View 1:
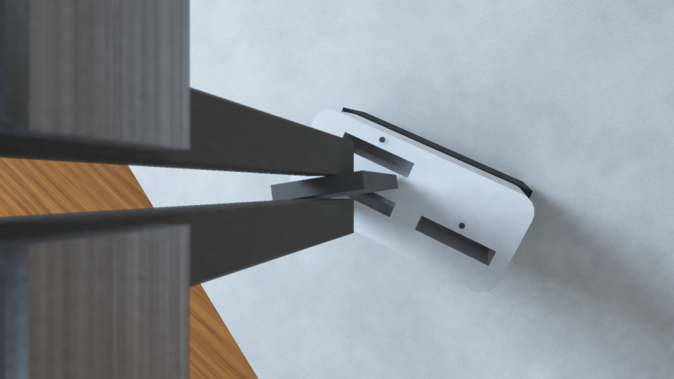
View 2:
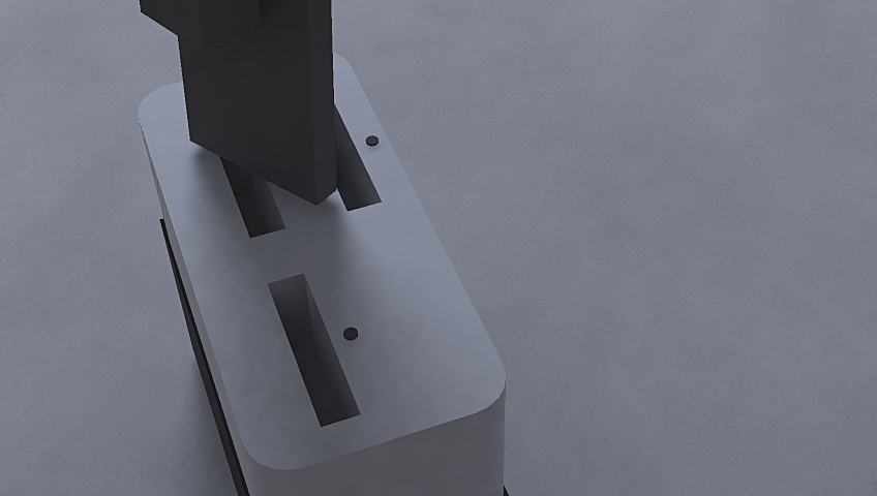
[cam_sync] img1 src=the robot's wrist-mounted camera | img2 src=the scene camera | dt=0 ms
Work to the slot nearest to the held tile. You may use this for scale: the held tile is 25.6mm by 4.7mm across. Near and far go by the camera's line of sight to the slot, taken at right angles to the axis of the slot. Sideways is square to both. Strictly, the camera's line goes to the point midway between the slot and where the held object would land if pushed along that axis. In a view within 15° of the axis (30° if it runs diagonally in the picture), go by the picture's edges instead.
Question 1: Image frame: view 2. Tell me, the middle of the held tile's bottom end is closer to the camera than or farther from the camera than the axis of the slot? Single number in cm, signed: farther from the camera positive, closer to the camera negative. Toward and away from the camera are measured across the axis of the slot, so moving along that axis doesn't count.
0.0

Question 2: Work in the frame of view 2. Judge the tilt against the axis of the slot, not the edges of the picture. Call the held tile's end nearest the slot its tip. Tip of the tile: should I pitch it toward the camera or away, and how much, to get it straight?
Away, 5°

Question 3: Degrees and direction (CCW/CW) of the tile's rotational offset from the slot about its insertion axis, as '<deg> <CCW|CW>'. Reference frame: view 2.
34 CCW

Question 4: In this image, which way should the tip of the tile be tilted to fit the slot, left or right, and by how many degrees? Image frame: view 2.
Right, 4 degrees

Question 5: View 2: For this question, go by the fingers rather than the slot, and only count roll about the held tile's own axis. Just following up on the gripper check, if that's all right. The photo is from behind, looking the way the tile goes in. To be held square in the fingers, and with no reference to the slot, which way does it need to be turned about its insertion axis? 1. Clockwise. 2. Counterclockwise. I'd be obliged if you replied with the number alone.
1

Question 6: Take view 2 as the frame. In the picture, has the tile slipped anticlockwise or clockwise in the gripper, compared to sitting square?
anticlockwise
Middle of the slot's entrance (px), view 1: (358, 193)
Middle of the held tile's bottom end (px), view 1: (361, 186)
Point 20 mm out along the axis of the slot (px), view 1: (342, 201)
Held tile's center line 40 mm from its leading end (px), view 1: (318, 186)
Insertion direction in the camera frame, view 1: [0.29, -0.11, 0.95]
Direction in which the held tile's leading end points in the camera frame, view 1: [0.32, 0.00, 0.95]
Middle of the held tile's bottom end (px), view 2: (262, 166)
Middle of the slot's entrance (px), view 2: (245, 175)
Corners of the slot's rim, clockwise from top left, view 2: (208, 126), (241, 117), (285, 228), (250, 238)
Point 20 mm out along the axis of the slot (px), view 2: (226, 73)
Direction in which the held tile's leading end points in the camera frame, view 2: [-0.03, 0.75, 0.66]
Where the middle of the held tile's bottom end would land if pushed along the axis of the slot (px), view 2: (262, 171)
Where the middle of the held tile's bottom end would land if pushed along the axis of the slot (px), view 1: (361, 186)
